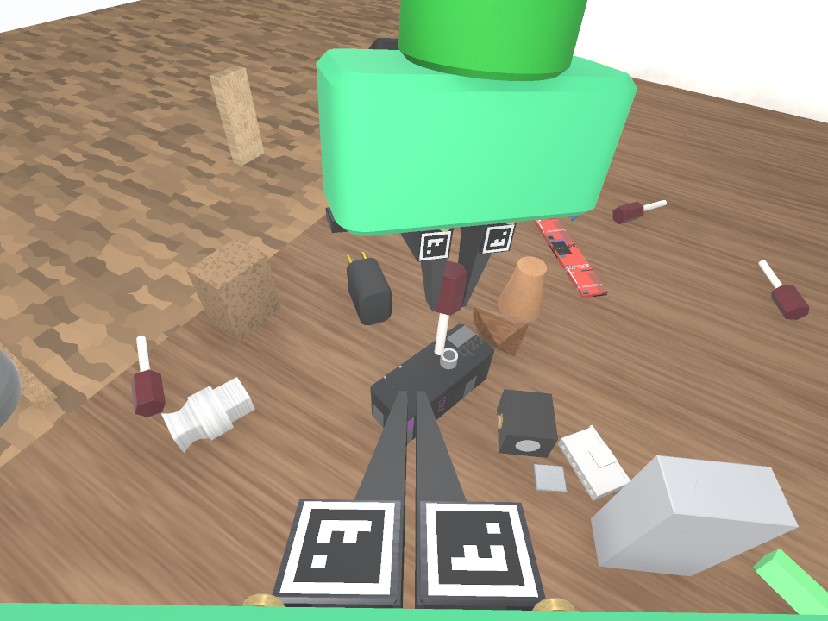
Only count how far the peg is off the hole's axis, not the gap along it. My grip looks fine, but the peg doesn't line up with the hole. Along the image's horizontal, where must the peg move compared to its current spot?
To the right of it.
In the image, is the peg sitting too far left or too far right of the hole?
Left
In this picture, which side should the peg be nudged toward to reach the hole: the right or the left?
It should be nudged toward the right.
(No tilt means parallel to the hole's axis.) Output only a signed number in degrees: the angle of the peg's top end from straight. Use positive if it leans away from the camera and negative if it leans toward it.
9
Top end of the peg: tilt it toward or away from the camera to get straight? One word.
toward
